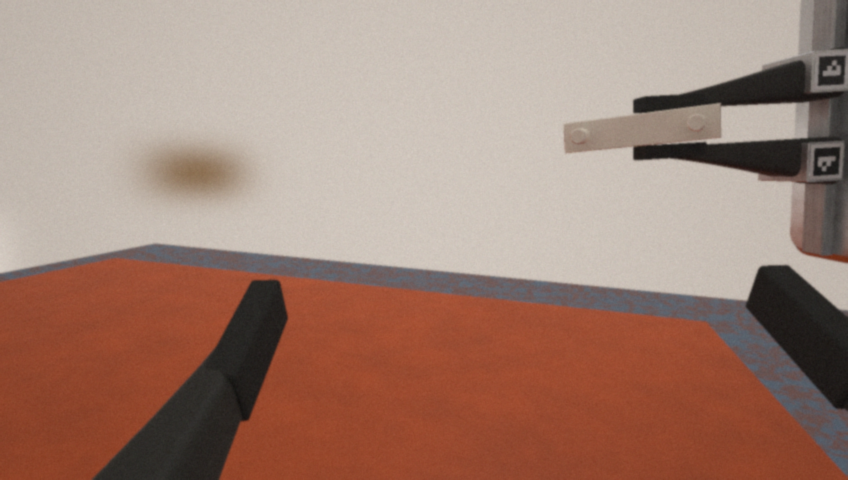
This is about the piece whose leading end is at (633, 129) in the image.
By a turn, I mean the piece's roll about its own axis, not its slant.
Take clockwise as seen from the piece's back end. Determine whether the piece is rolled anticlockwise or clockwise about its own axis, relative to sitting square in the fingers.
Clockwise
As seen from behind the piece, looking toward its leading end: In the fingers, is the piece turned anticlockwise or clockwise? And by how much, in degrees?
Clockwise, 2°
